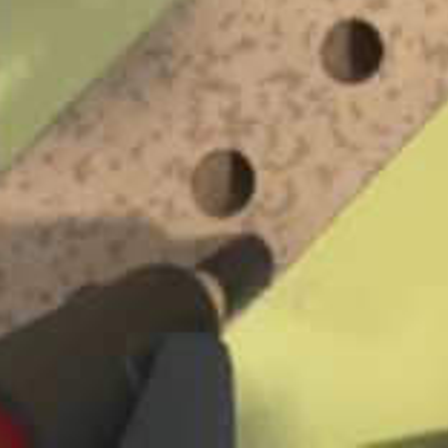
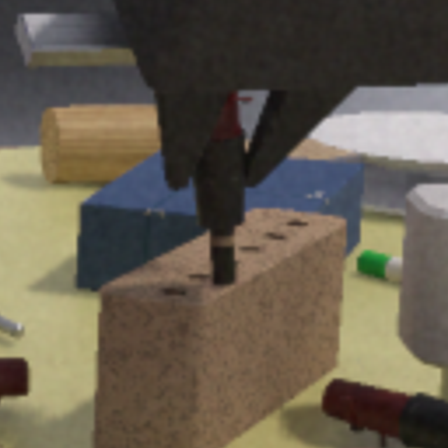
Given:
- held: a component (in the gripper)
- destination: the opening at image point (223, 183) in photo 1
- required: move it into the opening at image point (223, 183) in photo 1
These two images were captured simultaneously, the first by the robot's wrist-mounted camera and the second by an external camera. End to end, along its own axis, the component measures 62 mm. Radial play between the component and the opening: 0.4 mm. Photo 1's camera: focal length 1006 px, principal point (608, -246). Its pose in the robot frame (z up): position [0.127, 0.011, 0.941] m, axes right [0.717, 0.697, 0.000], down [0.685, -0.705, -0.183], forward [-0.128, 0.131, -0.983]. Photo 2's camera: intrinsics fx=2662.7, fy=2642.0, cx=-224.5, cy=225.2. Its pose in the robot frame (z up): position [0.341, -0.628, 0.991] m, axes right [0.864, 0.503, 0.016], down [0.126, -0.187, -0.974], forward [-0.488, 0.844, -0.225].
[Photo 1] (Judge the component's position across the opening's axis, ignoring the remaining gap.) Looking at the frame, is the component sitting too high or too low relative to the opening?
Too low
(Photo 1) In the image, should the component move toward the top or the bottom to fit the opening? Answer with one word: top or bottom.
top
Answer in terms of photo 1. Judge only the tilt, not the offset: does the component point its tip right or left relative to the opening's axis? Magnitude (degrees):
Right, 8°
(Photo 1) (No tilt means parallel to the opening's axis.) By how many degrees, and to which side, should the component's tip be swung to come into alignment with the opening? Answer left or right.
8 degrees, left
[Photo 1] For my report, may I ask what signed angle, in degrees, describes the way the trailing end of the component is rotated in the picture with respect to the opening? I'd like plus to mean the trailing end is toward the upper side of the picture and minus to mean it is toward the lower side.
-3°
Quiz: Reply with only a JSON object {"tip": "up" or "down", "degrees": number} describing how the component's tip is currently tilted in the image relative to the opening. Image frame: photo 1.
{"tip": "up", "degrees": 3}
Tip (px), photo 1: (248, 264)
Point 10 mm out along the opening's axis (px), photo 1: (181, 209)
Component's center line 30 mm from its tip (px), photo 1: (34, 427)
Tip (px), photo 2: (224, 281)
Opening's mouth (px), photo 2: (200, 277)
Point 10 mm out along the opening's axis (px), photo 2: (202, 237)
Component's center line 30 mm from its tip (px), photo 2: (217, 163)
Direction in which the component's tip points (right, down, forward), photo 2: [0.10, 0.95, 0.31]
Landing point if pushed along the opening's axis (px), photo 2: (224, 283)
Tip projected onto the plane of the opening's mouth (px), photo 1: (249, 262)
